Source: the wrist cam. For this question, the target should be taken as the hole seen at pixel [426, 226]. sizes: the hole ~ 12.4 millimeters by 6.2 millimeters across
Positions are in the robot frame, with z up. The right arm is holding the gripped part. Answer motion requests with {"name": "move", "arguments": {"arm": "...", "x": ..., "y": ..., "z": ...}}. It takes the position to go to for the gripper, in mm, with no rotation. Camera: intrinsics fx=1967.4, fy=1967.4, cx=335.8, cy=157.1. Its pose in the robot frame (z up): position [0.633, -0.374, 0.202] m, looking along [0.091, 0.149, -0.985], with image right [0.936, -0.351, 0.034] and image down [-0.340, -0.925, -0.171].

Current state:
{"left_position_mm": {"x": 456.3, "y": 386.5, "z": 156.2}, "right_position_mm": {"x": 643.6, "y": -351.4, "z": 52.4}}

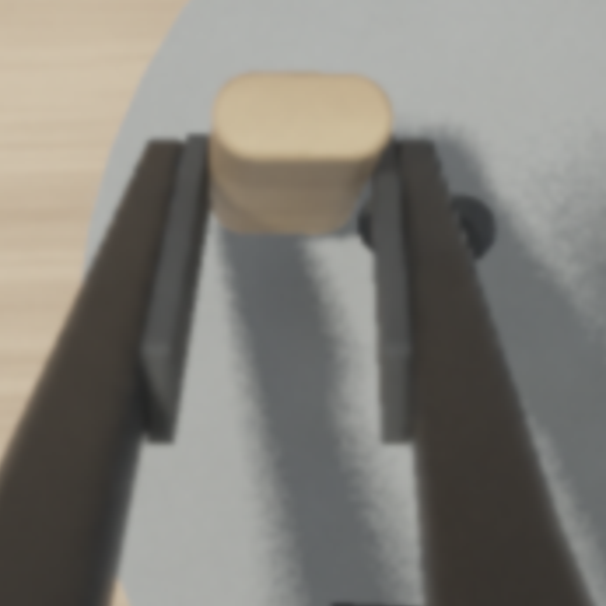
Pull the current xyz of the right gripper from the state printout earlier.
{"x": 643.6, "y": -351.4, "z": 52.4}
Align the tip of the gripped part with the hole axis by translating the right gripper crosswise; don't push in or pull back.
{"name": "move", "arguments": {"arm": "right", "x": 655.3, "y": -356.9, "z": 52.4}}
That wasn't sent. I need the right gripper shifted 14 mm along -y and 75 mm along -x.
{"name": "move", "arguments": {"arm": "right", "x": 568.6, "y": -365.4, "z": 52.4}}
